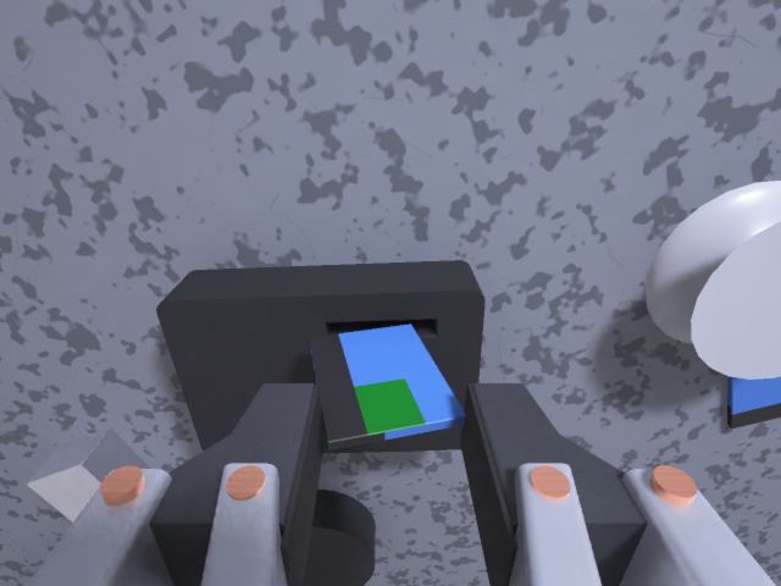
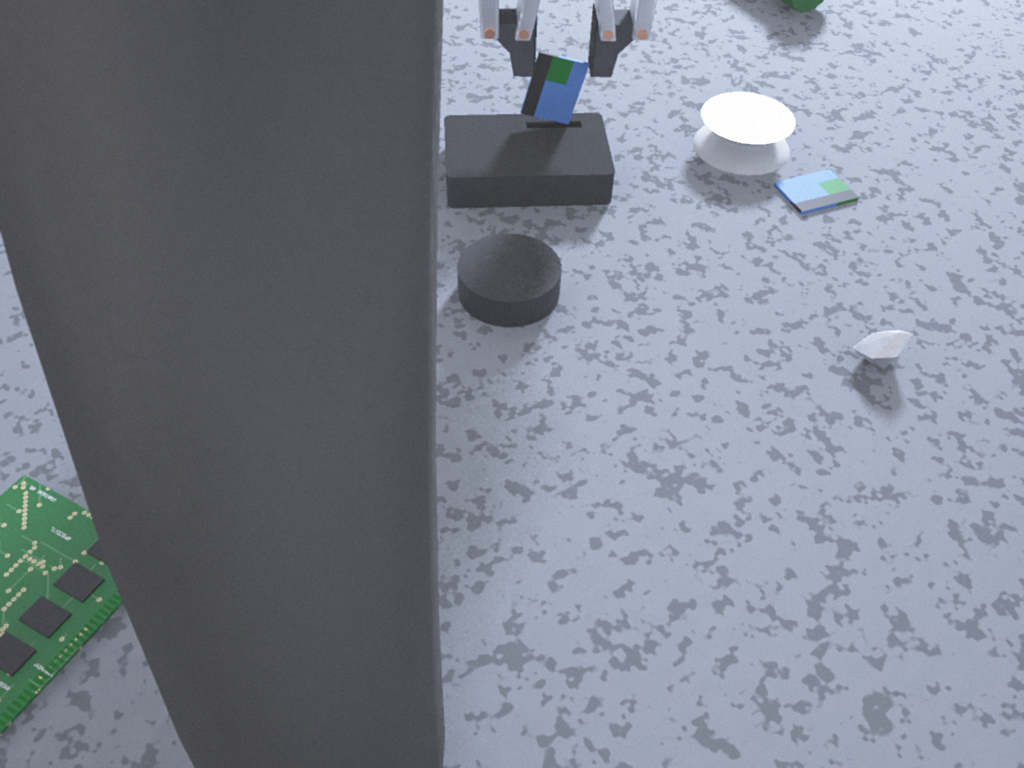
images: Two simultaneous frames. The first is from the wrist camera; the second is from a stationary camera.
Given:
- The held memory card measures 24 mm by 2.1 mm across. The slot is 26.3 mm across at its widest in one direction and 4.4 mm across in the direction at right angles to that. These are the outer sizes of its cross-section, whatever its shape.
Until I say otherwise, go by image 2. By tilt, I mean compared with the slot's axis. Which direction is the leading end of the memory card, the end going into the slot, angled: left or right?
left
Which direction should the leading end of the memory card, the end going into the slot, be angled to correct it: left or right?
right
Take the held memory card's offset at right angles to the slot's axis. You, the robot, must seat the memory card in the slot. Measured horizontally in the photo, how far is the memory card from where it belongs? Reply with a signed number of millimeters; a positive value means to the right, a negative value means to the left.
-4.6 mm
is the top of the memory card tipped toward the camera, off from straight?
no
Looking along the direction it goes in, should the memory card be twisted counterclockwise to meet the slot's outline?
Yes.
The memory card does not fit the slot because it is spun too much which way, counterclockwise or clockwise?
clockwise
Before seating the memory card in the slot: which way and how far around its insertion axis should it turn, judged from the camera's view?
counterclockwise 2°
